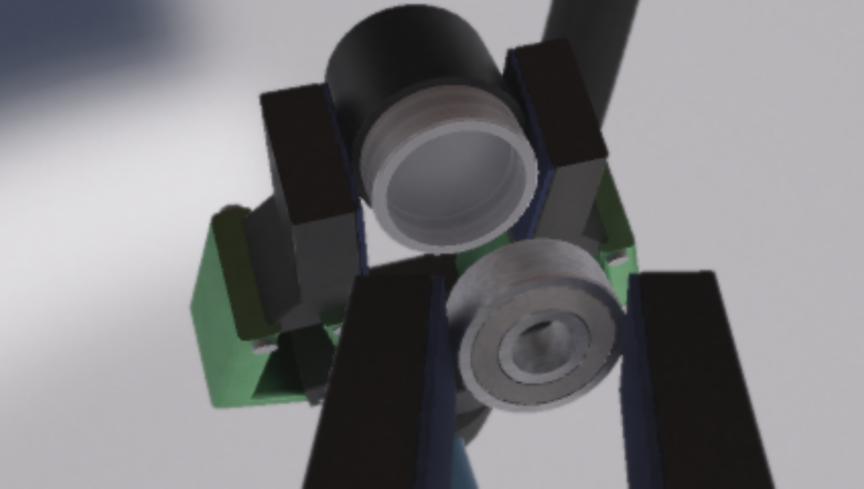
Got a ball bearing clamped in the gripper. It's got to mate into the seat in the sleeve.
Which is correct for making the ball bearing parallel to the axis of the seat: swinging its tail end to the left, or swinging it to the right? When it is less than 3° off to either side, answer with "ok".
ok

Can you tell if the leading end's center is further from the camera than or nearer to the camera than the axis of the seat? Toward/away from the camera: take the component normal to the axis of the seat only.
Nearer

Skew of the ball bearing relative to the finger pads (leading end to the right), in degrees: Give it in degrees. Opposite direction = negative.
-14.4

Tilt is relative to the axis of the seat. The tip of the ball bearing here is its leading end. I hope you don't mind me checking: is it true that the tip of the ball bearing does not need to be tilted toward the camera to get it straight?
No
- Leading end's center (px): (528, 310)
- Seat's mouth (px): (457, 191)
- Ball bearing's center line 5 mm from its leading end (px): (538, 333)
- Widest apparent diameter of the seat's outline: 144 px
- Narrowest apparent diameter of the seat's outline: 109 px
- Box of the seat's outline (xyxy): [386, 131, 525, 245]
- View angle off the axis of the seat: 41.5°
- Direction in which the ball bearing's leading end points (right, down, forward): [-0.29, -0.58, 0.76]
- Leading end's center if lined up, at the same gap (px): (521, 336)
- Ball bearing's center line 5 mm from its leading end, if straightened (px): (540, 337)
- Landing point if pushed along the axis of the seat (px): (462, 165)
